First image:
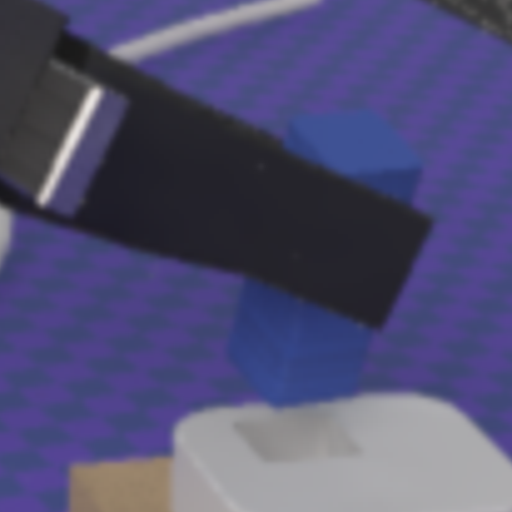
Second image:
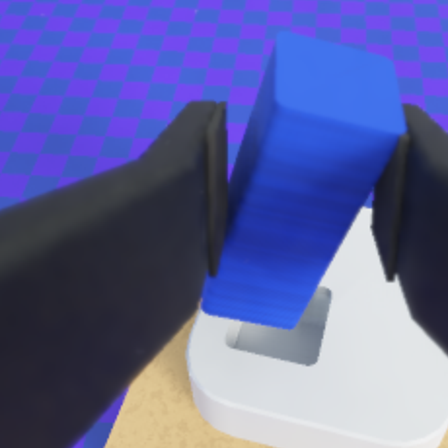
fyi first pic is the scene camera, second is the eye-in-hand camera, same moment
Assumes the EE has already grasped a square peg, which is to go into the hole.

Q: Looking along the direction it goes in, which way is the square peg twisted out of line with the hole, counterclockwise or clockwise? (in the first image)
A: It's twisted 12° counterclockwise out of line.

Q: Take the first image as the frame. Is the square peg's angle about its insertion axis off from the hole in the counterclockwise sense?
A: Yes.

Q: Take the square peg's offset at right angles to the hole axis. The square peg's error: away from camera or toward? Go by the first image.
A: Away from the camera.

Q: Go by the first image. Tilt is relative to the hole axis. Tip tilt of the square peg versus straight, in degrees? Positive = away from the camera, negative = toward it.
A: +12°
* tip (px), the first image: (289, 373)
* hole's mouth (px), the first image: (297, 438)
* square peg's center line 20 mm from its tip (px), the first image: (318, 273)
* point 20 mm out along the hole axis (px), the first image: (304, 324)
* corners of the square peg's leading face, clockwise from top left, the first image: (220, 349), (307, 338), (358, 398), (270, 410)
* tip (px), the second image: (250, 282)
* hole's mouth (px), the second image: (279, 316)
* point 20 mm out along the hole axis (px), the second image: (281, 252)
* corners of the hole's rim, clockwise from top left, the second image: (247, 270), (334, 288), (316, 368), (221, 346)
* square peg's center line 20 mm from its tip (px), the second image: (282, 208)
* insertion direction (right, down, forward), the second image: [0.01, 0.65, 0.76]
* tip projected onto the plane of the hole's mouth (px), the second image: (251, 310)
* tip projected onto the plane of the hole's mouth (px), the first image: (286, 425)

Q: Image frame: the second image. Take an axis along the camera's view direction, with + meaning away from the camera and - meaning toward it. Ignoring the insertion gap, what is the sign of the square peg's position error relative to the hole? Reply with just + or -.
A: +

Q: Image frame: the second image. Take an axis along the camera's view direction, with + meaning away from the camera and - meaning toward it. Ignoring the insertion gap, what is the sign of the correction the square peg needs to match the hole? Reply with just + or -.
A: -

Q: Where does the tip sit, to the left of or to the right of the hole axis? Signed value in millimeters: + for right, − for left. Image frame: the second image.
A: -5.3

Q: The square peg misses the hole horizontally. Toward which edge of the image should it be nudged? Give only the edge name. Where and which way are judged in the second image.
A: right
